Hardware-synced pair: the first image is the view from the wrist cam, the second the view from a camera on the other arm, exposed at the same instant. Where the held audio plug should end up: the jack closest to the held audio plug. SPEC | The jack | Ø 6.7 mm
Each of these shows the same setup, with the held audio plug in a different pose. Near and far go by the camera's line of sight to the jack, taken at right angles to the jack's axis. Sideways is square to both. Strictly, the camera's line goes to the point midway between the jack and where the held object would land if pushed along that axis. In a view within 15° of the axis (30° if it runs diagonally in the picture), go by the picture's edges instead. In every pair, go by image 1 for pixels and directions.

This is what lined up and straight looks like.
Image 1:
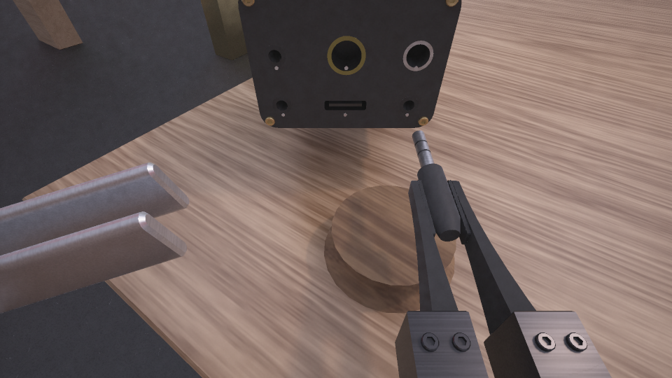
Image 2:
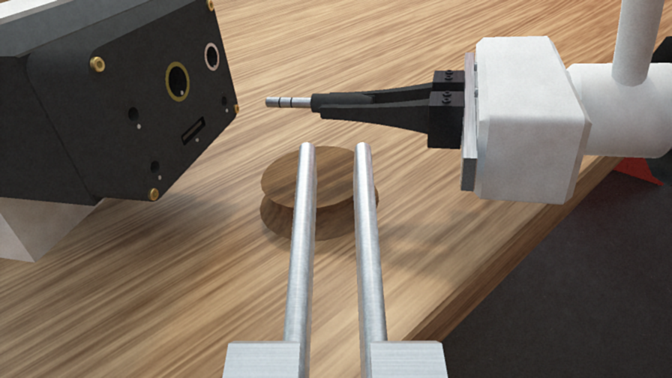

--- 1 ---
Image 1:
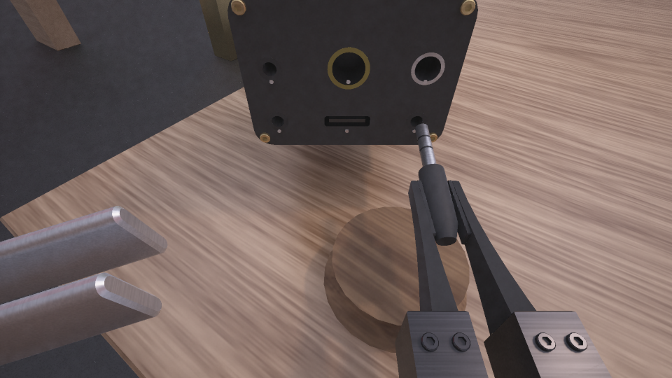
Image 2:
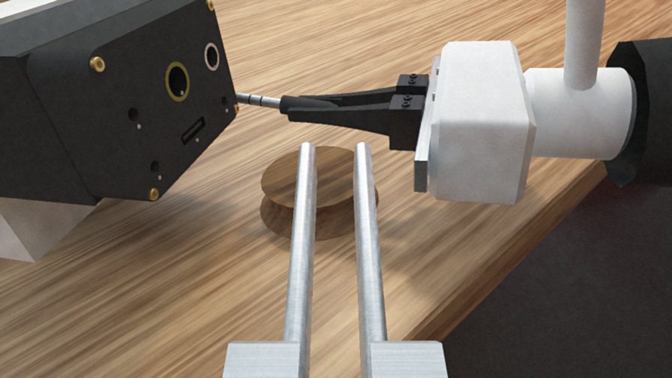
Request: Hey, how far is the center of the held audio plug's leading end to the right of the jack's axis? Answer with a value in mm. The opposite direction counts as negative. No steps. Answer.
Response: 1

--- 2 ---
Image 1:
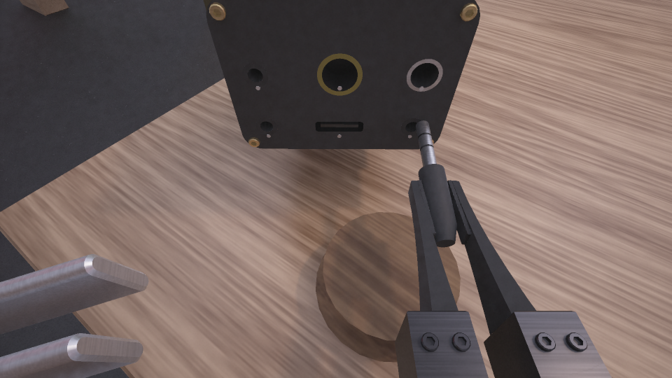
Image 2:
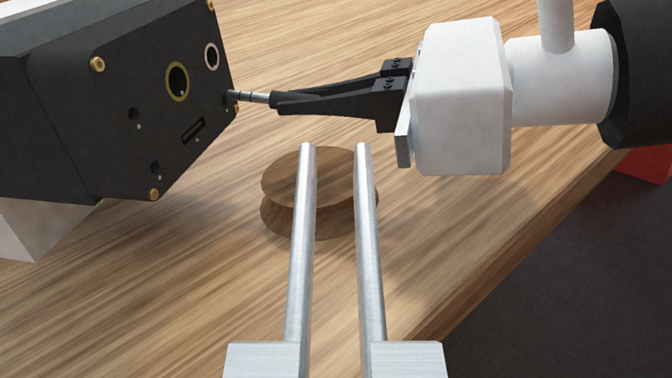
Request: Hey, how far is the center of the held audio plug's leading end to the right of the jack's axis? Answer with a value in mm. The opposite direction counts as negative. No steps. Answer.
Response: 5
